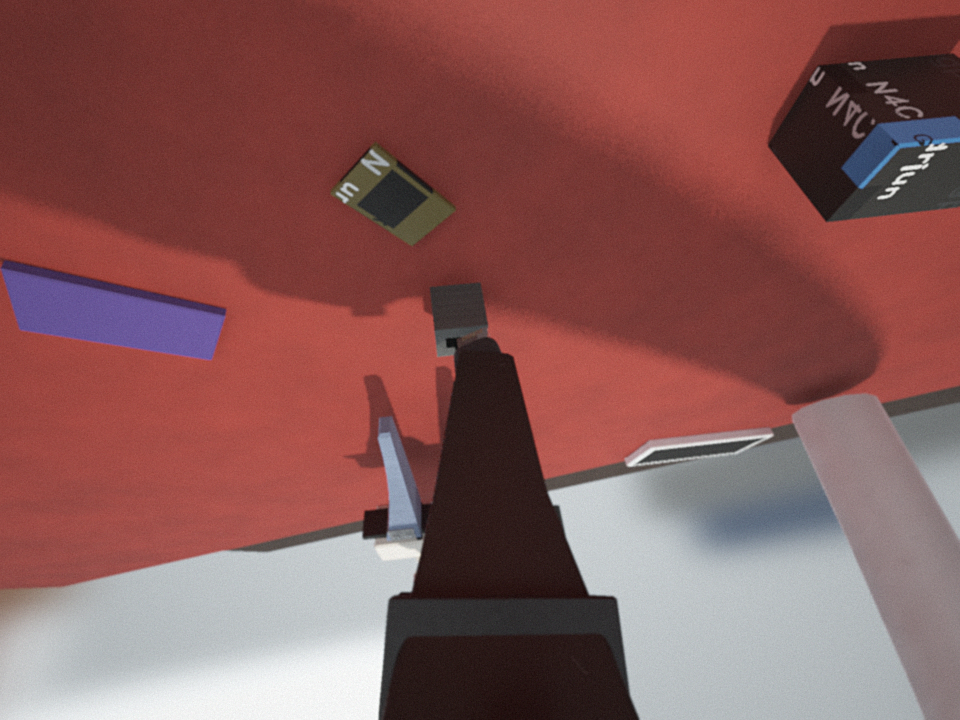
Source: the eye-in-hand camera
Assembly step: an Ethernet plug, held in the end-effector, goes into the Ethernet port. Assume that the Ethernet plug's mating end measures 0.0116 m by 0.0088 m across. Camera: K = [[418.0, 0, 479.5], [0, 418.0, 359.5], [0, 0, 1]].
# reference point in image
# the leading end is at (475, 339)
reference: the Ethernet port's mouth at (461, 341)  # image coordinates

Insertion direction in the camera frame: [-0.14, -0.86, 0.48]
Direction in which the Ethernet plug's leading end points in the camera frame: [-0.10, -0.46, 0.88]
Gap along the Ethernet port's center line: 4 mm
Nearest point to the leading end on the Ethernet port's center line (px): (463, 351)
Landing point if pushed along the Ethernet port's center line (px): (473, 329)
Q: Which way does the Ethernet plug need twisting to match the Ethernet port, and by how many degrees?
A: Clockwise, 21°
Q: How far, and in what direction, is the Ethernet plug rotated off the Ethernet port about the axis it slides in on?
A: 21 degrees counterclockwise
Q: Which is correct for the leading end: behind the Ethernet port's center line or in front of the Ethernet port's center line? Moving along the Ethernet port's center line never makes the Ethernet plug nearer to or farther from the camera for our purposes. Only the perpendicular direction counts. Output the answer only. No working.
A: In front
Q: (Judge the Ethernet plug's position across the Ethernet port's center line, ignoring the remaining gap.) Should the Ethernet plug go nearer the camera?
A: No
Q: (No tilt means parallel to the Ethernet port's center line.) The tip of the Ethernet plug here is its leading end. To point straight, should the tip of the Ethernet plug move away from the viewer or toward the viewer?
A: toward
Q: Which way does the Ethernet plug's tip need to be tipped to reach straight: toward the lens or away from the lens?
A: Toward the lens, by 33°.
